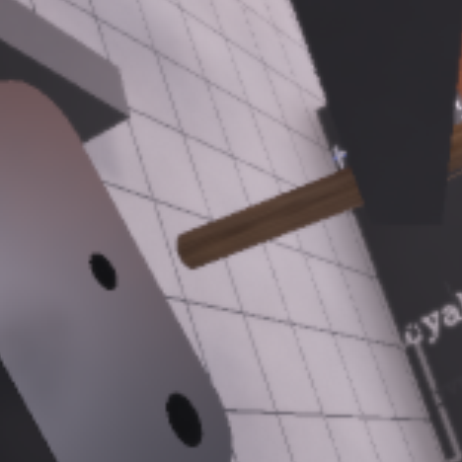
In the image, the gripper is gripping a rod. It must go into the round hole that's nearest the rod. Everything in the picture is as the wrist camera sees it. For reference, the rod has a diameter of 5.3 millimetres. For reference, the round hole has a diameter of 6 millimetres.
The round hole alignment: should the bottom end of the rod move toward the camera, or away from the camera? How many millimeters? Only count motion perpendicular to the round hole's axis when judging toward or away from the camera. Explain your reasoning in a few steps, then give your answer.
Leading end at (188, 251), round hole at (103, 271)
Gap along the axis ≈ 15.3 mm
Pushed straight in, it lands at (96, 299)
Its miss has a component of 19.9 px toward the camera
Scale that way ≈ 3.68 px/mm
Offset = 19.9 / 3.68 = 5.4 mm
Answer: away, 5.4 mm
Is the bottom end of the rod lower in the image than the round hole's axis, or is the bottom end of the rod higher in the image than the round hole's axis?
lower
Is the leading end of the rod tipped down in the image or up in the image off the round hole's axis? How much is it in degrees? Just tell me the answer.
up, 6°
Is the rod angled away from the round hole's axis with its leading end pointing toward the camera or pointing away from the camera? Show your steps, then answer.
If it were straight, the rod would be seen about 65° from end-on
It's seen about 55° from end-on
Its back end leans 65 - 55 = 10° toward the camera, so its leading end points away from the camera
Answer: away
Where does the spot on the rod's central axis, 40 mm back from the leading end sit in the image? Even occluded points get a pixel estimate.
(443, 152)
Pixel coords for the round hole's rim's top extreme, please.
(93, 253)
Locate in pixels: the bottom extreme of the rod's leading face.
(196, 268)
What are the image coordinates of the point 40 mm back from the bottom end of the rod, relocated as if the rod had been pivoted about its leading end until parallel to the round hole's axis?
(443, 116)
